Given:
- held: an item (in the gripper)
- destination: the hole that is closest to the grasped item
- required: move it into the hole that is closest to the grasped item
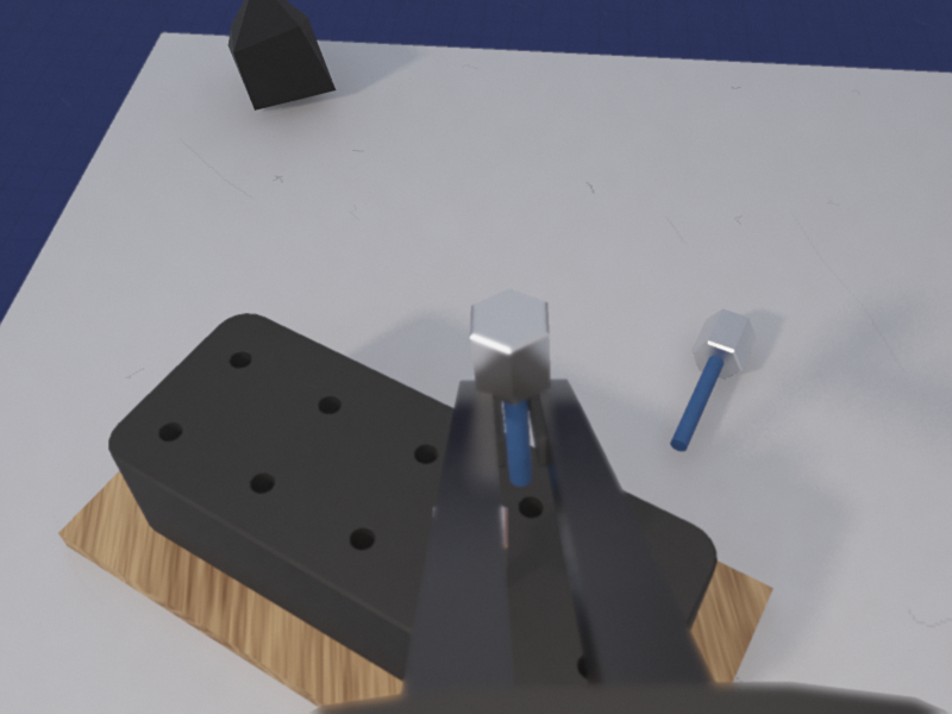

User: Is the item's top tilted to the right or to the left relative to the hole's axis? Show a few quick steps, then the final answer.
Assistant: Leading end at (520, 477)
30 mm back along its center line: (514, 382)
If it were straight, that would be at (525, 388)
The difference has a component of 12.2 px to the left
At about 5.48 px/mm, that's 12.2 / 5.48 = 2.2 mm
Its top leans asin(2.2 / 30) = 4° that way, so its leading end points to the right
Answer: left
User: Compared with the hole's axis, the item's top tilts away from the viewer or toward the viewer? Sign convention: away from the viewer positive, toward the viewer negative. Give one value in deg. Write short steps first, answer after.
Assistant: If it were straight, the item would be seen about 32° from end-on
It's seen about 35° from end-on
Its top leans 35 - 32 = 3° away from the viewer, so its leading end points toward the viewer
Answer: 3
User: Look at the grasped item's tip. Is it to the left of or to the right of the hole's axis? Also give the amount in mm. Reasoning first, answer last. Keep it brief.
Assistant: Leading end at (520, 477), hole at (531, 506)
Gap along the axis ≈ 11.7 mm
Pushed straight in, it lands at (519, 506)
Its miss has a component of 11.9 px to the left
Scale that way ≈ 4.64 px/mm
Offset = 11.9 / 4.64 = 2.6 mm
Answer: left, 2.6 mm
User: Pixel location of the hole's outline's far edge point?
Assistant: (531, 496)
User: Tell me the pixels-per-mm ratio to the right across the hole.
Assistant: 4.6
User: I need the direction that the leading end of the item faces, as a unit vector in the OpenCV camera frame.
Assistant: [0.08, 0.67, 0.74]
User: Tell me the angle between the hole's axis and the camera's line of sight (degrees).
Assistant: 31°
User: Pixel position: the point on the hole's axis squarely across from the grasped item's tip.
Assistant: (533, 477)
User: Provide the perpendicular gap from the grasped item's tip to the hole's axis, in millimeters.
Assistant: 2.6 mm
